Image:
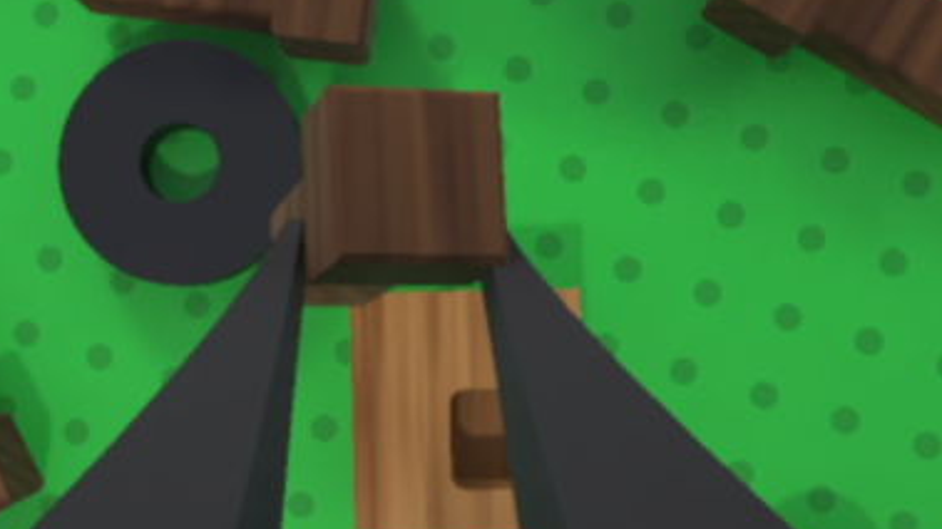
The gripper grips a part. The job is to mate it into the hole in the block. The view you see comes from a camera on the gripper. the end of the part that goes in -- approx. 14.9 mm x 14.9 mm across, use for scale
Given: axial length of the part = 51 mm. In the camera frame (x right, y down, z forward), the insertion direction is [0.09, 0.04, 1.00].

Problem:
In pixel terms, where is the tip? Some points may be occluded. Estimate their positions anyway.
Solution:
(320, 257)
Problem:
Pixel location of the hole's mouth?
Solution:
(500, 439)
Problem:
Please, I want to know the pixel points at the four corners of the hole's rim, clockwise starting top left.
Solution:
(448, 389), (550, 388), (553, 489), (451, 490)
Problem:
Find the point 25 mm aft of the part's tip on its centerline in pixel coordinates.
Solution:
(363, 222)
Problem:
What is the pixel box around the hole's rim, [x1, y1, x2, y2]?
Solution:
[448, 388, 553, 490]
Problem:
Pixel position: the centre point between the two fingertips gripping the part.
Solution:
(391, 242)
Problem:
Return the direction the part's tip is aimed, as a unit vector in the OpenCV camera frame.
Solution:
[-0.22, 0.19, 0.96]
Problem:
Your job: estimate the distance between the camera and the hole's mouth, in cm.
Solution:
22.7 cm
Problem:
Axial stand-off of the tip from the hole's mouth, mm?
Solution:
Can't tell exactly from nearly end-on: about 14 to 38 mm. A look from the side would settle it.
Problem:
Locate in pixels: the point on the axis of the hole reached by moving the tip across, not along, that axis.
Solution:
(508, 452)
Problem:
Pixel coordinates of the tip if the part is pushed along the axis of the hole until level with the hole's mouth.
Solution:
(330, 263)
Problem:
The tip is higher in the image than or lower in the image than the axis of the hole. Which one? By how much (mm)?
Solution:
28.8 mm higher
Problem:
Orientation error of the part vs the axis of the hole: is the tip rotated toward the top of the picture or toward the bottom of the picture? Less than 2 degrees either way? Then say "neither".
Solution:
down
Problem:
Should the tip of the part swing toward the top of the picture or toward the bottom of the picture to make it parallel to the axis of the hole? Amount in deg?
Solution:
8.6 degrees up
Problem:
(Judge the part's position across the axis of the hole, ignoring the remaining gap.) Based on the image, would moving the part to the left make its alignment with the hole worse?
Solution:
Yes
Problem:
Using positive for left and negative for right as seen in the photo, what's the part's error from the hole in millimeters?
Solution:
+27.7 mm
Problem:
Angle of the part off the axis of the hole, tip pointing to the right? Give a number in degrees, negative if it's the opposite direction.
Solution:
-17.5
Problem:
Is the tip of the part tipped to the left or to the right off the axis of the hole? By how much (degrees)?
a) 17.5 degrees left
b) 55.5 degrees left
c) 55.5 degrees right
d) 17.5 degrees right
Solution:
a
